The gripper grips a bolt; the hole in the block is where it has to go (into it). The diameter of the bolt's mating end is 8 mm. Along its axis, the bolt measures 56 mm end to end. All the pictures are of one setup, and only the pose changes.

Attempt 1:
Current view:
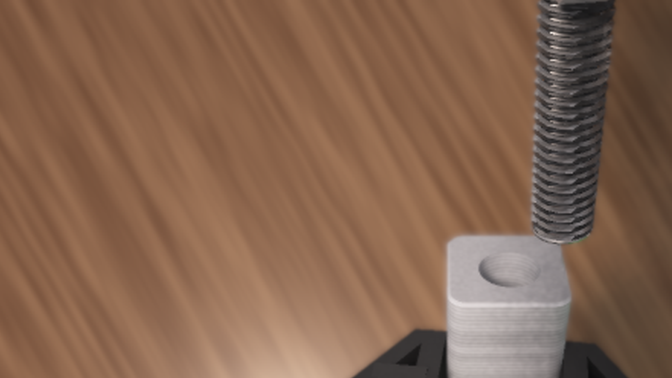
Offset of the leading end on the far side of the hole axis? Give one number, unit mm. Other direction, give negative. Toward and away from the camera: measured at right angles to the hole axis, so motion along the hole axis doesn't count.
-6

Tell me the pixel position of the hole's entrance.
(509, 269)

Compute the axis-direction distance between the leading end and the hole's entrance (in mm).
11 mm

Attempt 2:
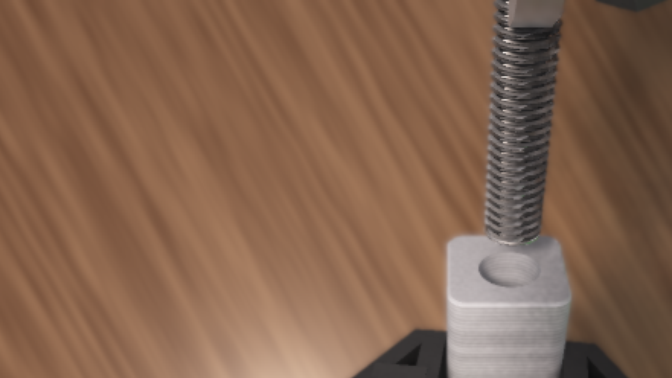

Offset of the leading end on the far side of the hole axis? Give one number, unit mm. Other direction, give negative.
0

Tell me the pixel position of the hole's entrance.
(509, 269)

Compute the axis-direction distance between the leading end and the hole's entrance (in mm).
6 mm
